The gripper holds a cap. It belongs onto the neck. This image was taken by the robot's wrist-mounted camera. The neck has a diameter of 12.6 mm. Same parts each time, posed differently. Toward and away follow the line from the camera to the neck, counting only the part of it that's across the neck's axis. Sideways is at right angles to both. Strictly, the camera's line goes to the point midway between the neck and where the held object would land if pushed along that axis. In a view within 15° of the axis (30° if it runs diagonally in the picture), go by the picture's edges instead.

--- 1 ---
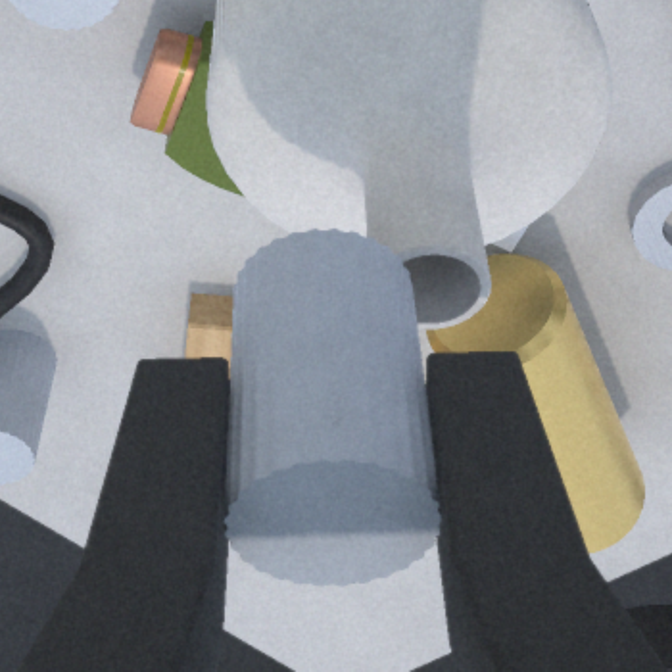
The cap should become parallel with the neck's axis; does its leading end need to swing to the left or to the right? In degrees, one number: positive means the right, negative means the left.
1
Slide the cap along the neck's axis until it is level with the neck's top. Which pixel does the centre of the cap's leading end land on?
(322, 290)

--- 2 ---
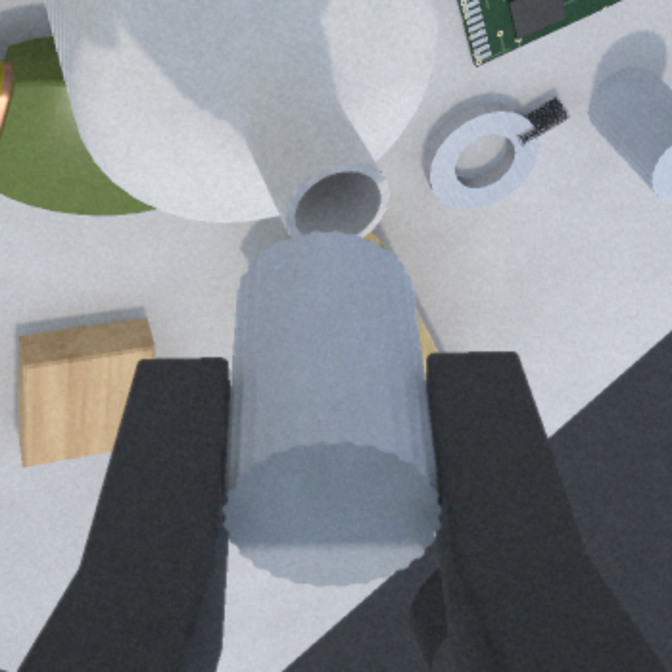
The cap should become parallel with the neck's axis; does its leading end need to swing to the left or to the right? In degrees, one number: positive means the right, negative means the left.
-16
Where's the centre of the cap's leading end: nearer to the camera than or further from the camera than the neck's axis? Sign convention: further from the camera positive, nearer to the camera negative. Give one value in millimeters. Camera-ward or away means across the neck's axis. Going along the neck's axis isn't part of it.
0.6
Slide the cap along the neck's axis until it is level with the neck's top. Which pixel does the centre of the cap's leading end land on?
(295, 235)

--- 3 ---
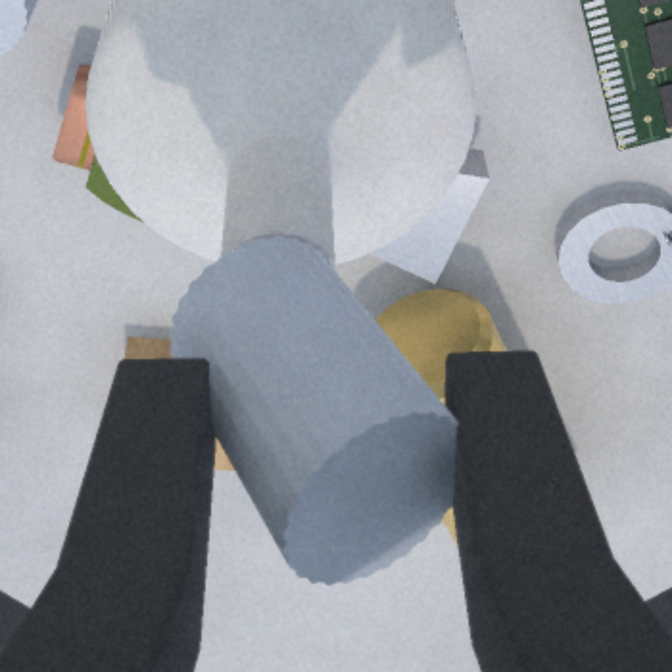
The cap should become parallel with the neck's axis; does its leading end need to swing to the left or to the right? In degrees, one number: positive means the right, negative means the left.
27
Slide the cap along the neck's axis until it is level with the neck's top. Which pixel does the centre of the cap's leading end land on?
(254, 276)

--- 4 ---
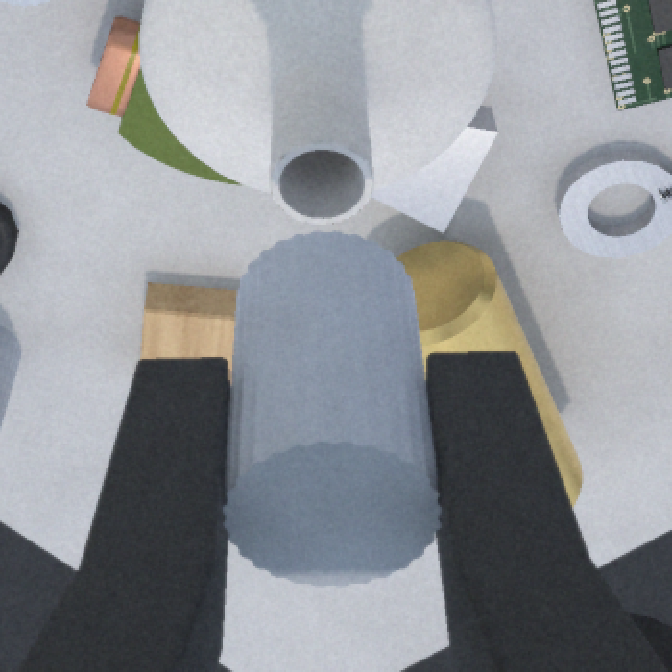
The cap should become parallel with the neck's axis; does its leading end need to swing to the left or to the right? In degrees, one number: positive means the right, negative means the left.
0
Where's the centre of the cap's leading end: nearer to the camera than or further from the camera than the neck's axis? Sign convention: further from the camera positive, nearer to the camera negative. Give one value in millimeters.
0.0
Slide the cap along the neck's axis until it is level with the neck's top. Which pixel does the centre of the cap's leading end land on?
(321, 184)

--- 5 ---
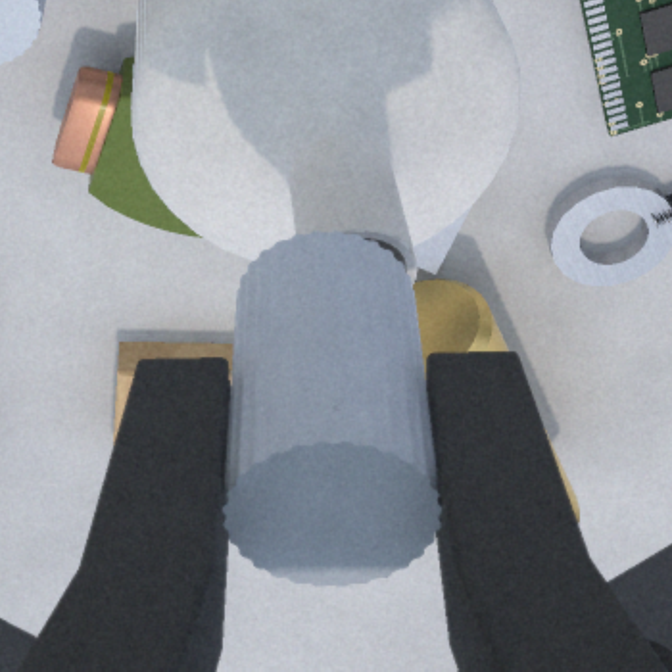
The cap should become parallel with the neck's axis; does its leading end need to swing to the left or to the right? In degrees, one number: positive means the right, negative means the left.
-5
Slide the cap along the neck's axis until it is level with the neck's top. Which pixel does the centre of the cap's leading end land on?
(322, 278)

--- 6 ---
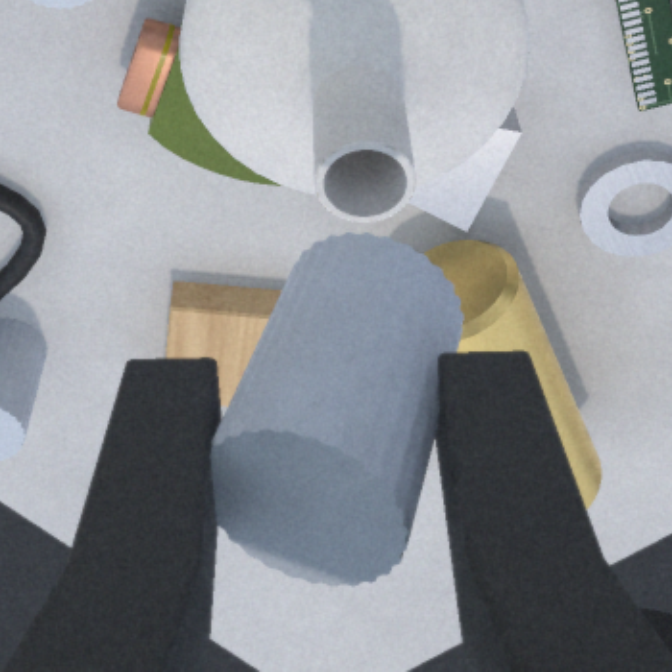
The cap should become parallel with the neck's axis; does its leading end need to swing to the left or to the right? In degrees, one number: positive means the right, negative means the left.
-18
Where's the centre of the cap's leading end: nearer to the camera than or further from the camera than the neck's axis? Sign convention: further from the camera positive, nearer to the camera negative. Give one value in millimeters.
-2.1
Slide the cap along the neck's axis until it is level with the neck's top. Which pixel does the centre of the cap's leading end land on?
(363, 170)

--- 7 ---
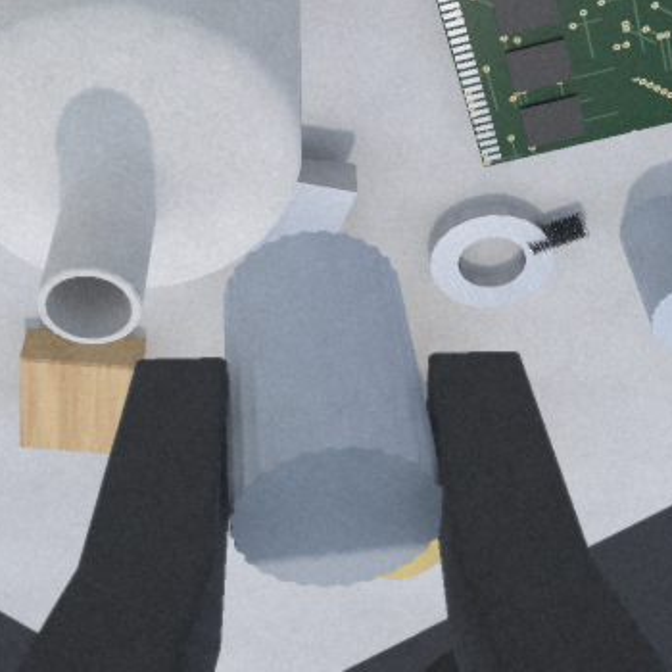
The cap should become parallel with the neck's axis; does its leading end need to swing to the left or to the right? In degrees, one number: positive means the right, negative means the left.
4
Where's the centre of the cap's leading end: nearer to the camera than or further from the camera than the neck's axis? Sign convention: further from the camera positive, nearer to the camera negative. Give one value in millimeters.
-16.4
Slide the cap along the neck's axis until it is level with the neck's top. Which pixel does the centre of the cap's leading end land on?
(311, 223)

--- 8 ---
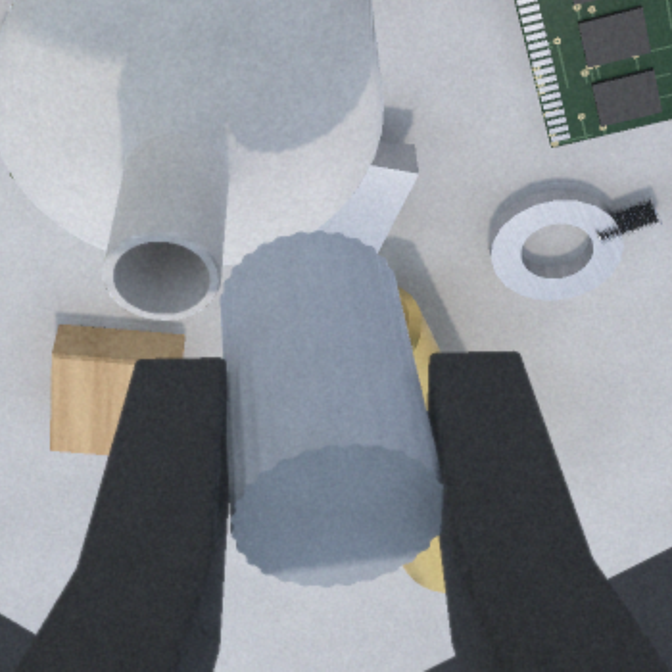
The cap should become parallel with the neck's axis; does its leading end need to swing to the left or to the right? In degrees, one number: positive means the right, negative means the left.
5
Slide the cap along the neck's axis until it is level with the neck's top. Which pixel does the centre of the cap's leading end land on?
(308, 285)
